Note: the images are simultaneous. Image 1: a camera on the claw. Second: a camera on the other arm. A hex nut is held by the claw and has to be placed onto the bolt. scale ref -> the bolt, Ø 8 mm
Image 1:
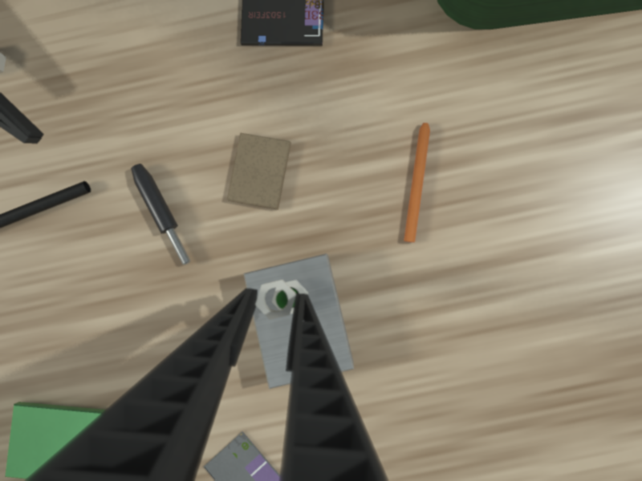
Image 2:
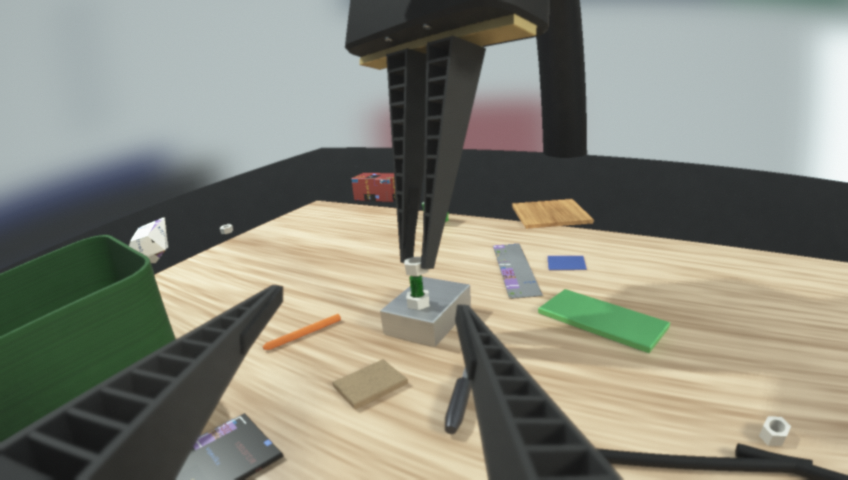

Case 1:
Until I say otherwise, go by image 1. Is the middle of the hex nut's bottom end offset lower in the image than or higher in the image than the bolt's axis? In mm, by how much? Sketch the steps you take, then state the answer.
Leading end at (276, 298), bolt at (285, 299)
Gap along the axis ≈ 4.2 mm
Pushed straight on, it lands at (278, 297)
Its miss has a component of 1.7 px toward the top of the picture
Scale that way ≈ 2.64 px/mm
Offset = 1.7 / 2.64 = 0.6 mm
So: higher, 0.6 mm
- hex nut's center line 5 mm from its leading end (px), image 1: (276, 299)
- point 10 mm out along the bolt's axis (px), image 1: (282, 301)
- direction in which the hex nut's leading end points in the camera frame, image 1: [-0.05, 0.07, 1.00]
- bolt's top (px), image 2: (415, 276)
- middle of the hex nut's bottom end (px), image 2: (417, 271)
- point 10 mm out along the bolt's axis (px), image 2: (413, 260)
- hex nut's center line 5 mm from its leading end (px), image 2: (416, 263)
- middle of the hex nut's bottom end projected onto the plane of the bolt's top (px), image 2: (418, 278)
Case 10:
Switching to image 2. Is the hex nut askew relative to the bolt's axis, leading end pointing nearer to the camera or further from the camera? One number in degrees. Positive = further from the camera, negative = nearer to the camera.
-4
